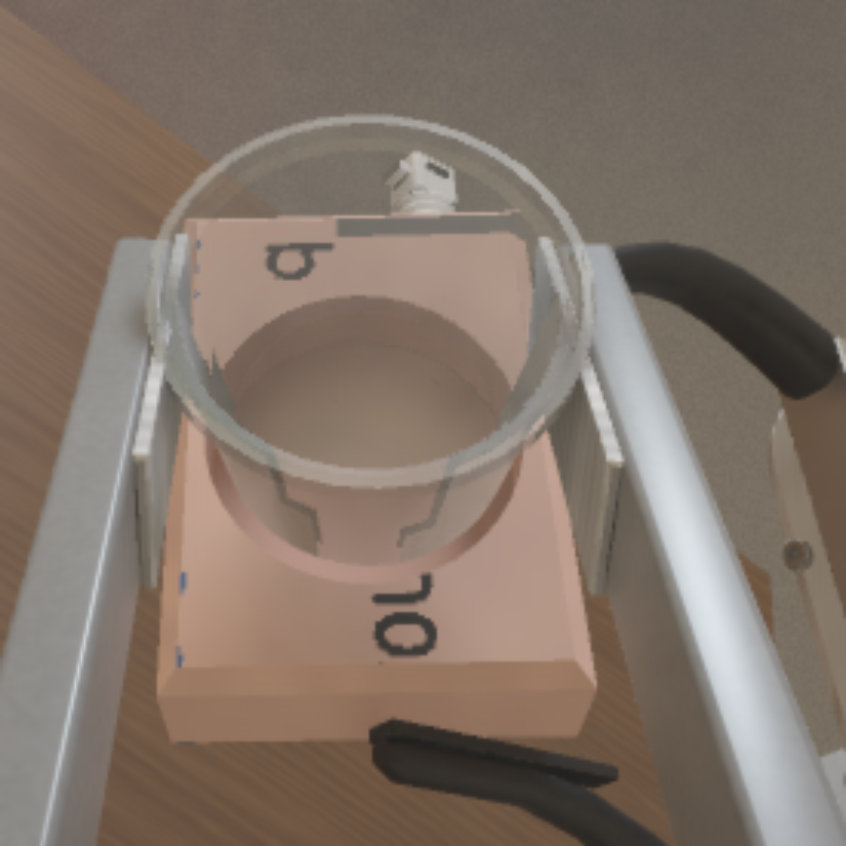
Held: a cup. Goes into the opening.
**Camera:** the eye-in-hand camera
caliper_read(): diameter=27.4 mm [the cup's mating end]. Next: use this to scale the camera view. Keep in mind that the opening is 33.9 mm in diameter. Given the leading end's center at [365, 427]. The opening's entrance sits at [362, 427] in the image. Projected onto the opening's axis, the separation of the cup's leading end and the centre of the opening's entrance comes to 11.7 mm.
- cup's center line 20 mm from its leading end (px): [367, 311]
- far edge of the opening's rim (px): [365, 295]
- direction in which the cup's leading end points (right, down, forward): [0.04, 0.66, 0.75]
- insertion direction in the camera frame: [0.04, 0.66, 0.75]
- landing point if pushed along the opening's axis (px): [363, 483]
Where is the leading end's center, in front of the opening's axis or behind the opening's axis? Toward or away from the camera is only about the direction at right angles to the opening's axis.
in front
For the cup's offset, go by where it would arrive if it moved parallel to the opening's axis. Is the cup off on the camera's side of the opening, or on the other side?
the camera's side
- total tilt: 0 degrees
